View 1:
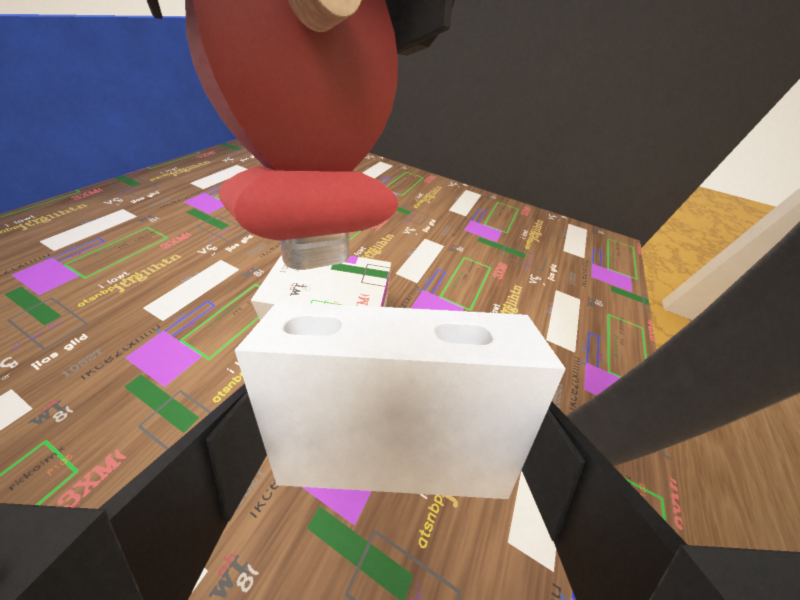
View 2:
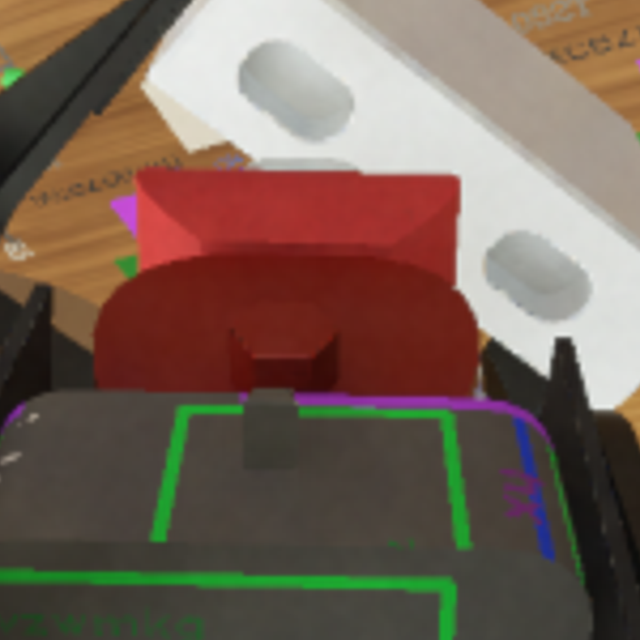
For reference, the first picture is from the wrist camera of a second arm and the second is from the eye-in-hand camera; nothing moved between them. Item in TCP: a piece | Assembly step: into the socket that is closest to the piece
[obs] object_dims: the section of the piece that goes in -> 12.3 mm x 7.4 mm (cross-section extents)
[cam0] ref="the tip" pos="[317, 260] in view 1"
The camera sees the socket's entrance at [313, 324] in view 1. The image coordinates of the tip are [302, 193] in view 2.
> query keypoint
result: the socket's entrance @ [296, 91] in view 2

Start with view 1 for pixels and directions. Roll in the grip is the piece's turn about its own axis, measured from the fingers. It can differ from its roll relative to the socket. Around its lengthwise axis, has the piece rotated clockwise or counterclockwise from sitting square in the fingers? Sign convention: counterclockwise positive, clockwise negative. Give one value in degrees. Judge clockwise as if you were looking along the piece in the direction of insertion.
4

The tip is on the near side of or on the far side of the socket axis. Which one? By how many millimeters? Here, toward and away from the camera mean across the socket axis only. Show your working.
View 1: tip at [317, 260], socket at [313, 324]
View 2: tip at [302, 193], socket at [296, 91]
Let g be the gap along the axis, d the offset away from view 1's camera, and s the offset to the right in view 1
s ≈ 2.4 mm
In view 1 it looks 11.9 mm out along the axis: 0.84 g + 0.54 d - 0.01 s = 11.9
In view 2 it looks 9.0 mm out along the axis: 0.39 g - 0.9 d + 0.19 s = 9.0
Solving: g = 15.9 mm, d = -2.6 mm
Answer: 2.6 mm to the near side

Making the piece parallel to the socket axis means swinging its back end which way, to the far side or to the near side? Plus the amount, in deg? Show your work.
If it were straight, the piece would be seen about 70° from end-on
It's seen about 70° from end-on
Its back end leans 70 - 70 = 0°
Answer: 0 deg

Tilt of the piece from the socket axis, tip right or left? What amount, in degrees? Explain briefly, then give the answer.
Tip at [317, 260]
30 mm back along its center line: [299, 55]
If it were straight, that would be at [295, 55]
The difference has a component of 3.9 px right
At about 7.72 px/mm, that's 3.9 / 7.72 = 0.5 mm
Its back end leans asin(0.5 / 30) = 1° that way, so its tip points left
Answer: 1 deg left

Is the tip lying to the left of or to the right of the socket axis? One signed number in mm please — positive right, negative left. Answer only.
2.4

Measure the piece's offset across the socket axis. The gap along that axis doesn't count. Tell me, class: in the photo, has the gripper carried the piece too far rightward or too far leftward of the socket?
It has carried it too far rightward.

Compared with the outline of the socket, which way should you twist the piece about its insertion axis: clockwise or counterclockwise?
Twist it clockwise.

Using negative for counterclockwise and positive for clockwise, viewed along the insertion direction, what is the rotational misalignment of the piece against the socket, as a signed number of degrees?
-38°
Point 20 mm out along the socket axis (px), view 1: [301, 236]
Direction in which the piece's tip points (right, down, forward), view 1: [-0.06, 0.88, 0.47]
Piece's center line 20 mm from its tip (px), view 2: [293, 321]
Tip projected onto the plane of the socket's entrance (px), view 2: [310, 120]
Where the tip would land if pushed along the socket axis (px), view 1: [325, 329]
